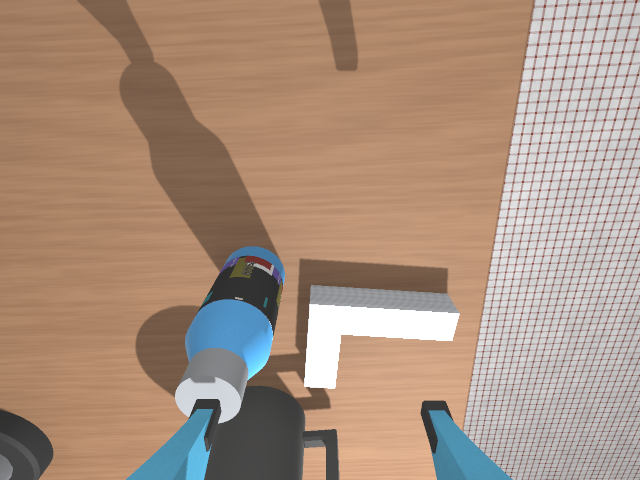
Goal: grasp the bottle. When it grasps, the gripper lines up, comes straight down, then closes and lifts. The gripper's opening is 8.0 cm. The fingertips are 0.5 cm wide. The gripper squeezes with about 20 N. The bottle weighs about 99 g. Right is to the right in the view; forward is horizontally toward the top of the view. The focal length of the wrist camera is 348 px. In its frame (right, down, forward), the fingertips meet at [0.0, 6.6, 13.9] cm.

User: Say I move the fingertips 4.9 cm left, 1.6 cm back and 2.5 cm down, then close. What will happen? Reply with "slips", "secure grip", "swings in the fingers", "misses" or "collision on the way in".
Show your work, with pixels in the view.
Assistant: Open fingertips: [138, 386] and [303, 387]
Their height above the table: 9.3 cm
Way in: clear.
The fingers overlap it by 1.8 cm from their tips.
Width at the pads: 2.4 cm
Once gripped, the pads press on it about 15° from head-on.
Weight: about 99 g
Center of mass: [240, 313], 1.1 cm horizontally from the middle of where it's gripped
The pads can hold that.
Answer: secure grip

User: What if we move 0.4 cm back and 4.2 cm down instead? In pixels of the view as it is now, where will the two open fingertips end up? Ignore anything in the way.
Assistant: [243, 343] and [398, 344]

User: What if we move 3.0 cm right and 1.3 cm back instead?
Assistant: [297, 428] and [490, 430]

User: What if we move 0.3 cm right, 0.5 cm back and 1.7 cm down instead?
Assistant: [238, 382] and [415, 383]

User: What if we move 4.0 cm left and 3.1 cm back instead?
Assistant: [138, 456] and [321, 458]
